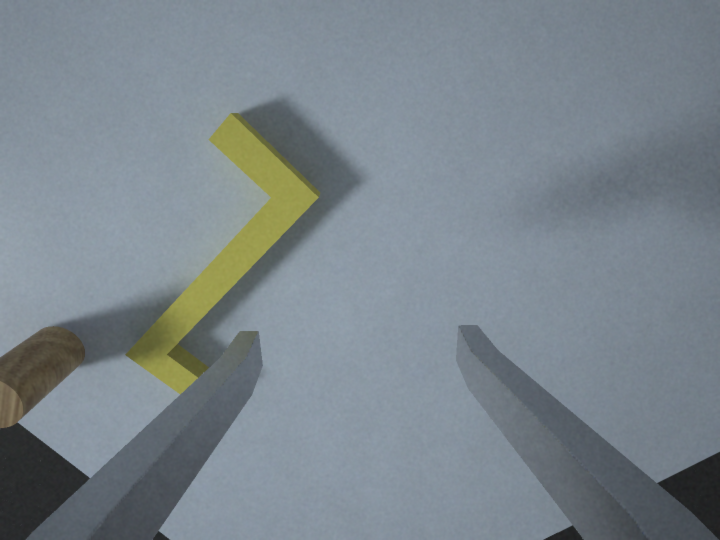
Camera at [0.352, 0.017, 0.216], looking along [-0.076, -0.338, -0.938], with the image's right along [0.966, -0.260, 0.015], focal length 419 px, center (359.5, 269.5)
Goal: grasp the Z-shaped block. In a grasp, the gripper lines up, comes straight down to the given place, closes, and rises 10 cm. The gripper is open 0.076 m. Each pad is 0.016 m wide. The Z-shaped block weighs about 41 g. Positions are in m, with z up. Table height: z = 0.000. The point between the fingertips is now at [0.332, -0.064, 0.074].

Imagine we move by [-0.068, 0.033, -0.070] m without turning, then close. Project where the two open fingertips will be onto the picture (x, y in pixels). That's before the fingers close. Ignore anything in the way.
[146, 257] and [289, 254]

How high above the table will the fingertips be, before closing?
0.004 m

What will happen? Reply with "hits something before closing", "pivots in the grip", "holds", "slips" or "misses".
holds

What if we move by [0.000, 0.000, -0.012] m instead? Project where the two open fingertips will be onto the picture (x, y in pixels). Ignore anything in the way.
[266, 334] and [450, 329]

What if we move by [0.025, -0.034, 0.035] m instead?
[344, 472] and [572, 465]

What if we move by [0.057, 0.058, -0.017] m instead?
[363, 156] and [569, 151]

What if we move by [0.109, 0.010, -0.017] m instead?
[521, 241] and [711, 236]

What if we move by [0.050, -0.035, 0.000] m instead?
[406, 392] and [592, 387]

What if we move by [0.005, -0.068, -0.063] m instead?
[331, 388] and [461, 385]
